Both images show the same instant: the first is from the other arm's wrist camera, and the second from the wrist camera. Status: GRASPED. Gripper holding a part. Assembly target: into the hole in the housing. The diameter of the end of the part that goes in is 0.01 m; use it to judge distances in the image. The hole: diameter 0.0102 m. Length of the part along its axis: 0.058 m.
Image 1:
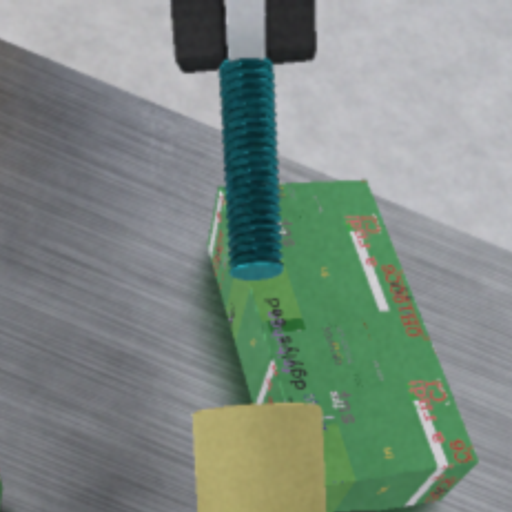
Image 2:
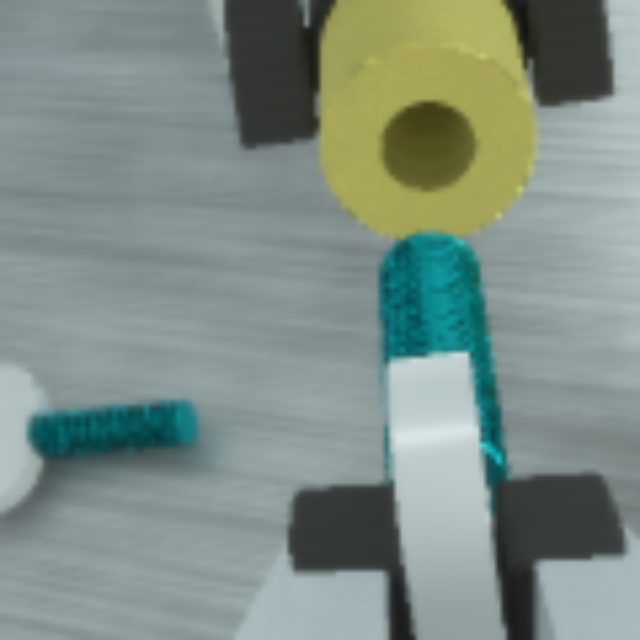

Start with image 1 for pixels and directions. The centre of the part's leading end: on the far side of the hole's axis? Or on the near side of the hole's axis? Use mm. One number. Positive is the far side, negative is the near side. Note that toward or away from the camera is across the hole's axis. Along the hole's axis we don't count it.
2

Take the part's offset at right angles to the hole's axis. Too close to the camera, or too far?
Too far.

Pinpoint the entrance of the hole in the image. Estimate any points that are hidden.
(256, 410)

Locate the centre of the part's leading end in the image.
(256, 273)

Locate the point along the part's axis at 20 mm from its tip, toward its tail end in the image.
(250, 157)

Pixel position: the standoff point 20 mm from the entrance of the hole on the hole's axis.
(251, 295)

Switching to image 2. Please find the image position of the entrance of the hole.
(428, 147)

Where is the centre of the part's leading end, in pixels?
(429, 275)

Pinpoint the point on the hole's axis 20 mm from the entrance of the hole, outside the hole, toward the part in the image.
(437, 234)

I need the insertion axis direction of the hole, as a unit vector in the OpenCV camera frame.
[-0.02, -0.57, 0.82]

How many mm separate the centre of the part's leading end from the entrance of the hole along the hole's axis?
24 mm

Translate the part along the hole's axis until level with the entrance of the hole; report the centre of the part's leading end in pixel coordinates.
(419, 165)

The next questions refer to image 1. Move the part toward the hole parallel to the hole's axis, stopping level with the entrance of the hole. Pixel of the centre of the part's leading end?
(263, 410)
